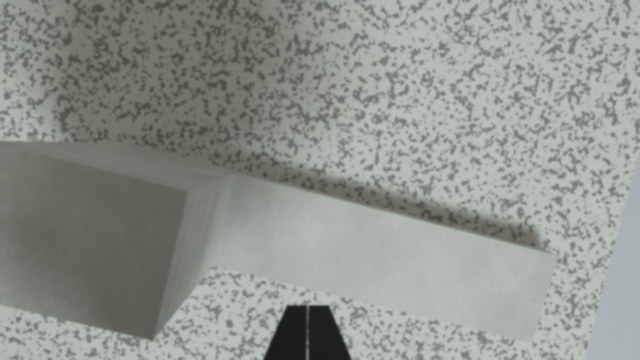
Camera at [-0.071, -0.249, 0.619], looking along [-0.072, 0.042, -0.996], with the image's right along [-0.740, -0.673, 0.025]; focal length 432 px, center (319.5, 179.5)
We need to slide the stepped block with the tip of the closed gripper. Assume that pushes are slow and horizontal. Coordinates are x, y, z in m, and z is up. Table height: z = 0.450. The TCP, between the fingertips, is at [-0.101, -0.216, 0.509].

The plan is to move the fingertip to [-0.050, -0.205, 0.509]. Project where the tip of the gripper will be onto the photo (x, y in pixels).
[131, 214]

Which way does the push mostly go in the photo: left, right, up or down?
left

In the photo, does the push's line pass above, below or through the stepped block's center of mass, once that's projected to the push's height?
Through it

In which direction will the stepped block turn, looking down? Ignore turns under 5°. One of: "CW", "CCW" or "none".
none
